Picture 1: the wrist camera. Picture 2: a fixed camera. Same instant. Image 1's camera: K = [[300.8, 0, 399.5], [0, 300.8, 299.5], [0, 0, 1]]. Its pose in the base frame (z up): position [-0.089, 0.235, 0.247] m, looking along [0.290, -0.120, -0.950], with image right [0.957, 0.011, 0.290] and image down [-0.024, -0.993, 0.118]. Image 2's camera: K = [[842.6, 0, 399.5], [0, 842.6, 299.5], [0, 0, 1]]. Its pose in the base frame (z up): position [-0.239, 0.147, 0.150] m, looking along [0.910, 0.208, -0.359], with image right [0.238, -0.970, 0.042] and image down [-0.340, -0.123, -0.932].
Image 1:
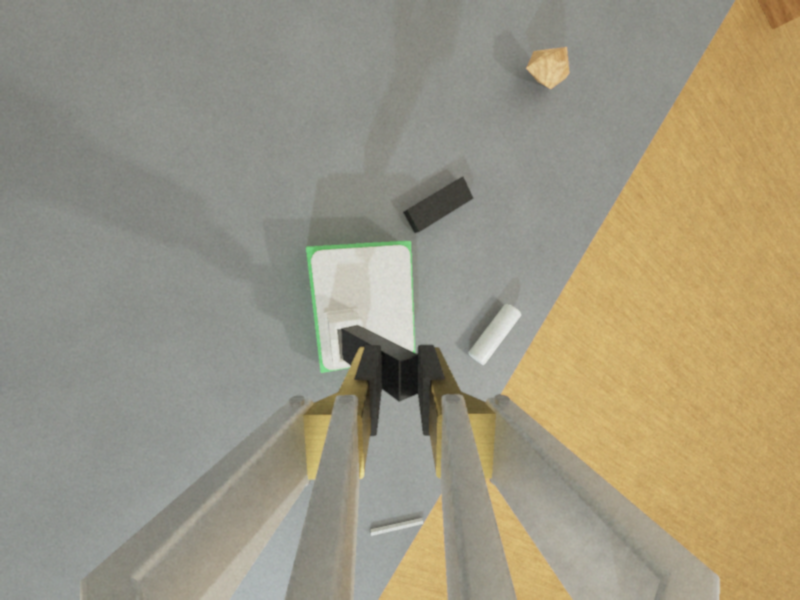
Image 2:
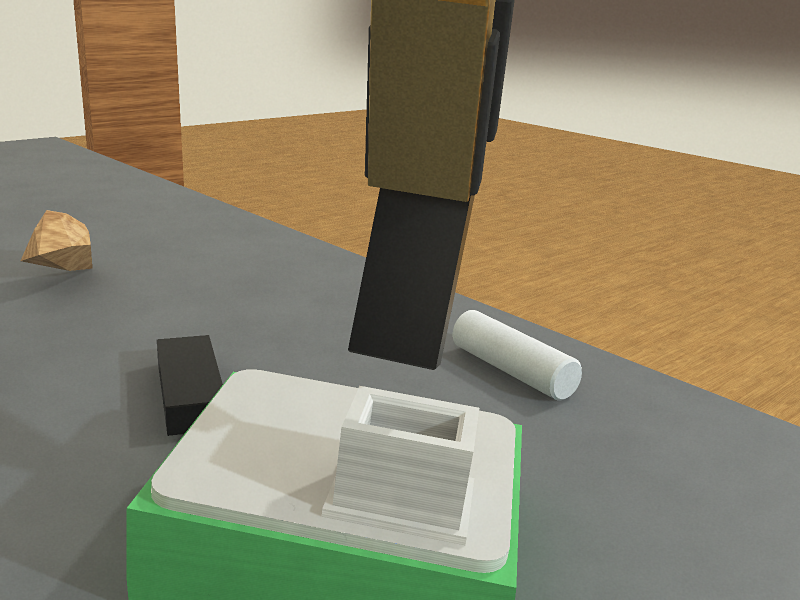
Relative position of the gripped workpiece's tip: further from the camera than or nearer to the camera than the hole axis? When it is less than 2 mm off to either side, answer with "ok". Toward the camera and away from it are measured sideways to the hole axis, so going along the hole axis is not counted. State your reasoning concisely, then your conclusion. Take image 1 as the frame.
Image 1: leading end at (349, 341), hole at (347, 343)
Image 2: leading end at (394, 359), hole at (413, 416)
Let g be the gap along the axis, d the offset away from image 1's camera, and s the offset to the right in image 1
s ≈ 1.5 mm
In image 1 it looks -0.5 mm out along the axis: 0.36 g + 0.93 d - 0.01 s = -0.5
In image 2 it looks 12.5 mm out along the axis: 0.87 g + 0.1 d + 0.48 s = 12.5
Solving: g = 14.2 mm, d = -6.0 mm
Answer: nearer
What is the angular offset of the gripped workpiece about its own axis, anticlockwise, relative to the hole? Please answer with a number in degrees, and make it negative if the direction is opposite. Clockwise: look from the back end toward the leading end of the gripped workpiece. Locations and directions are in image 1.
-3
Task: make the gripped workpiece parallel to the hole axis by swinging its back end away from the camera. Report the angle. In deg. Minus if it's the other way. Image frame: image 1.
-7
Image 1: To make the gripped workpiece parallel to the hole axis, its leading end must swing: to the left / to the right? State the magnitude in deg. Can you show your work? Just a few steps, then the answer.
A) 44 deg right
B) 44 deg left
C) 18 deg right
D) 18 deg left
Leading end at (349, 341)
50 mm back along its center line: (398, 371)
If it were straight, that would be at (365, 378)
The difference has a component of 33.9 px to the right
At about 2.16 px/mm, that's 33.9 / 2.16 = 15.7 mm
Its back end leans asin(15.7 / 50) = 18° that way, so its leading end points to the left
Answer: C
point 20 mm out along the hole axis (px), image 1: (352, 354)
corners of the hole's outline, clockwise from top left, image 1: (336, 329), (355, 326), (358, 357), (339, 360)
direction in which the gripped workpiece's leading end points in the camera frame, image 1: [-0.60, -0.18, 0.78]
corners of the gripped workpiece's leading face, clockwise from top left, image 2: (349, 352), (358, 348), (438, 366), (433, 370)
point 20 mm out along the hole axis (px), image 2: (424, 341)
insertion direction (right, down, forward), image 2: [-0.12, 0.92, 0.37]
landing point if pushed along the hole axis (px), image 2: (387, 412)
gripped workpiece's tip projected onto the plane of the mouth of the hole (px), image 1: (346, 334)
